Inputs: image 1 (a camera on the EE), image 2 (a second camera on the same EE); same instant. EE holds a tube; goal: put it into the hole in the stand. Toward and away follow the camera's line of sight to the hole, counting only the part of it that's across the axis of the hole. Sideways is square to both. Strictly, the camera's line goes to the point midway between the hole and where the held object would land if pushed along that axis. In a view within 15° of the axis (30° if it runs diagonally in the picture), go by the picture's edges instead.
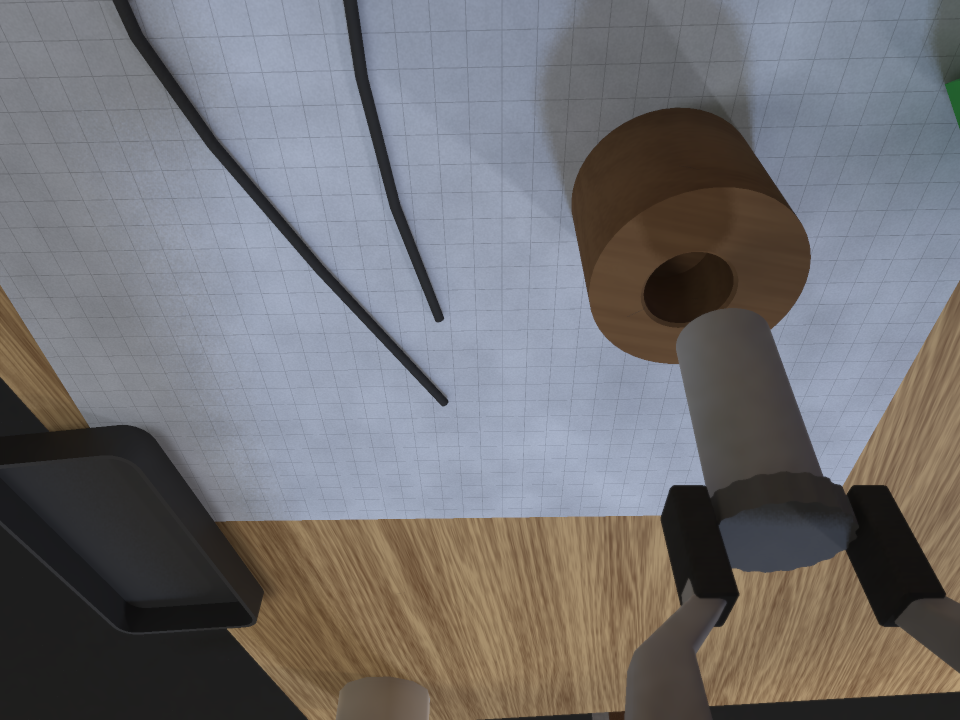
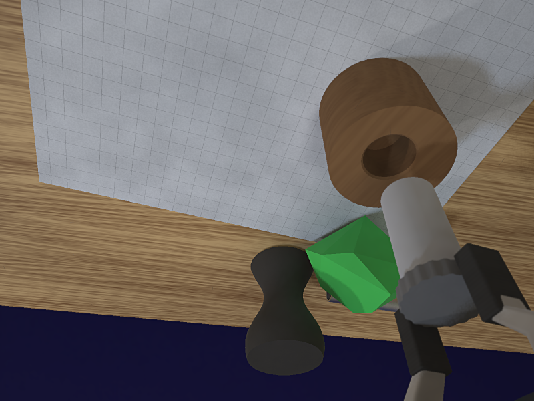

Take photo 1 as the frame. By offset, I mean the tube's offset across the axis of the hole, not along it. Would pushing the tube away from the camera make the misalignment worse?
No
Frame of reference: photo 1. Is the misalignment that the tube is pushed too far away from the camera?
No
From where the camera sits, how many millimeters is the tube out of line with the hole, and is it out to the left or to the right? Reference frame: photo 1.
3.3 mm, to the right
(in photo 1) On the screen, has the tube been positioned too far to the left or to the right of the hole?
It has been positioned too far to the right.
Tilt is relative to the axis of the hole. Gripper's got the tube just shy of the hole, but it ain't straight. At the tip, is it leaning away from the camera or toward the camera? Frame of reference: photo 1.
Toward
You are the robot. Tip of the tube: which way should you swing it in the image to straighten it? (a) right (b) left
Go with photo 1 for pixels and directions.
b
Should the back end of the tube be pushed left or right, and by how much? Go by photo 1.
Right, 4.3°
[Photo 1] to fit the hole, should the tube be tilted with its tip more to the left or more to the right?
left
